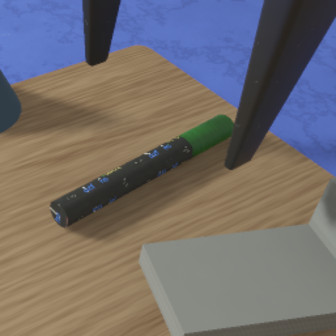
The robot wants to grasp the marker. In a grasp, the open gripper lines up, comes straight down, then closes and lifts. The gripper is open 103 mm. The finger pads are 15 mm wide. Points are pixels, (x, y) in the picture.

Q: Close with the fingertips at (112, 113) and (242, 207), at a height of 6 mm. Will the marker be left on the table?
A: No.
